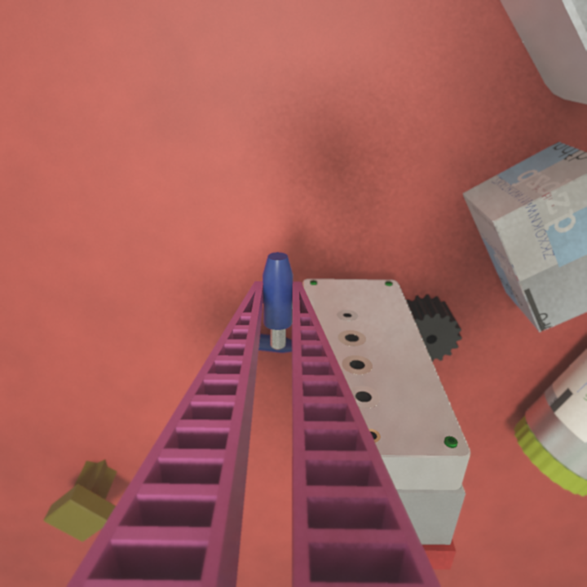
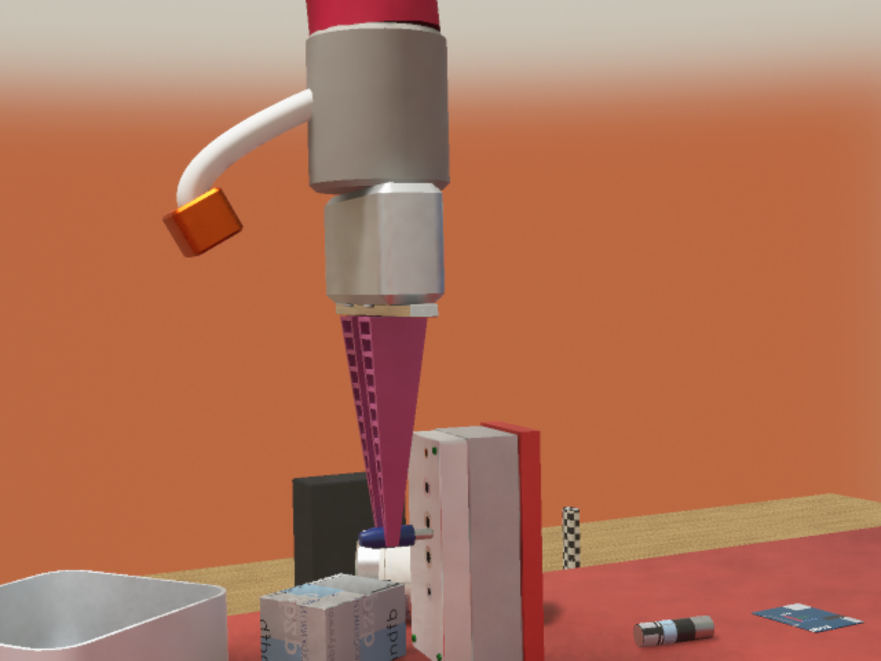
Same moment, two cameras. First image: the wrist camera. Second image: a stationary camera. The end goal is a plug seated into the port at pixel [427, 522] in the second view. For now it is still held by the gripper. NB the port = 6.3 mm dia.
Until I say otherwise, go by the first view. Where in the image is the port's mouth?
(357,364)

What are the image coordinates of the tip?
(277,346)

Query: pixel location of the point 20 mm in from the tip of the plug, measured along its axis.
(277,301)

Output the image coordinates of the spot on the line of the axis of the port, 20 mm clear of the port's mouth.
(361,321)

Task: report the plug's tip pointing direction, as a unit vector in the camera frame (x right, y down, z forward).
[-0.01, 0.87, 0.49]

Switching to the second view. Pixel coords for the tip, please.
(432,533)

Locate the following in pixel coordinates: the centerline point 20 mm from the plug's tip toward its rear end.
(394,536)

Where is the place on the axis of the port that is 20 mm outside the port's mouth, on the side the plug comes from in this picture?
(391,525)

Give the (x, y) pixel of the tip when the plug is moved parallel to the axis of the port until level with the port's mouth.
(448,531)

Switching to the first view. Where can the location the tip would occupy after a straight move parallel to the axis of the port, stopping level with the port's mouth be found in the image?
(277,364)

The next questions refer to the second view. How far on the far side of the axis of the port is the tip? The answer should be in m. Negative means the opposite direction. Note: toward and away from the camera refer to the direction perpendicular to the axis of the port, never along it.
-0.031

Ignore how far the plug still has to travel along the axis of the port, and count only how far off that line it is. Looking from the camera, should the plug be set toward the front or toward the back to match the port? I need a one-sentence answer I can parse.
It should be set toward the back.
